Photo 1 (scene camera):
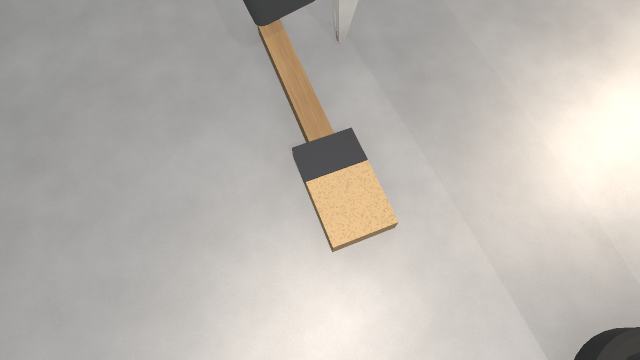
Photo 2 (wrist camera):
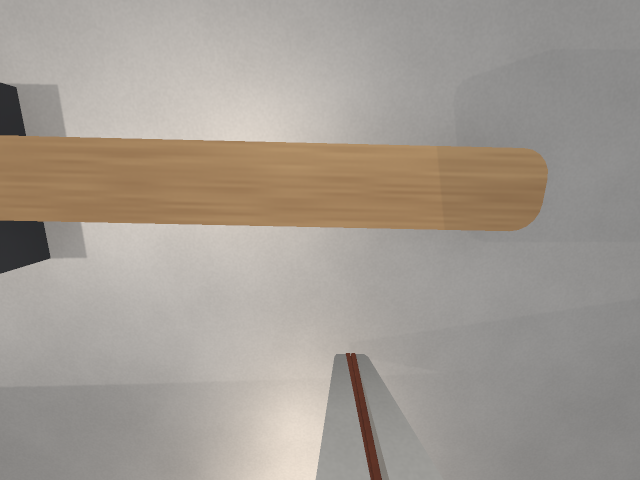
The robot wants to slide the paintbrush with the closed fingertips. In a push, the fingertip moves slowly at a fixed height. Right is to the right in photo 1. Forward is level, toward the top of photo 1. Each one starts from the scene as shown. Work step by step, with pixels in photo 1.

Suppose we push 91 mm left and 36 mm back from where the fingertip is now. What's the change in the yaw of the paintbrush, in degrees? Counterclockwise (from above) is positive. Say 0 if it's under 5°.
Center of mass: [318, 134]
Path: [339, 39] to [219, 74]
Looking along the push, its line passes 76 mm right of the center of mass.
Pushing on the right turns it counterclockwise.
Answer: 29

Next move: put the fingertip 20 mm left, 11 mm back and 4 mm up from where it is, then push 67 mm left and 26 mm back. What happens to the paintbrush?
Center of mass: [318, 134]
Path: [314, 45] to [223, 72]
Looking along the push, its line passes 74 mm right of the center of mass.
Pushing on the right turns it counterclockwise.
Answer: It slides, and turns counterclockwise by about 30° (seen from above).

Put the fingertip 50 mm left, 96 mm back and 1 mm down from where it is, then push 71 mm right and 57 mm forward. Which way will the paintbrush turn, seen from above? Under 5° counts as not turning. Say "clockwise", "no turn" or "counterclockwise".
Center of mass: [318, 134]
Path: [269, 145] to [367, 78]
Looking along the push, its line passes 16 mm left of the center of mass.
Pushing on the left turns it clockwise.
Answer: clockwise
